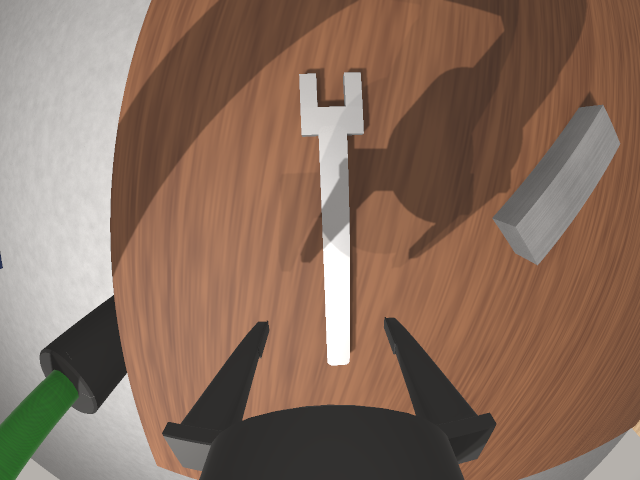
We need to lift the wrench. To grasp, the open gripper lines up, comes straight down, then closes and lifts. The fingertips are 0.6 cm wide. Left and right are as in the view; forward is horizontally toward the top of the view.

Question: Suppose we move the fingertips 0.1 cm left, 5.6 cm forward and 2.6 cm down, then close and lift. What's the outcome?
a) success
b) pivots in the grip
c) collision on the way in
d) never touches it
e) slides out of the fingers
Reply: d

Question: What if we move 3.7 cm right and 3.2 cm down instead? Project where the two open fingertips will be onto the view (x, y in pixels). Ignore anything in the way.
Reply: (338, 298) and (430, 293)

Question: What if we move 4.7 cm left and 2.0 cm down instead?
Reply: (199, 304) and (295, 305)
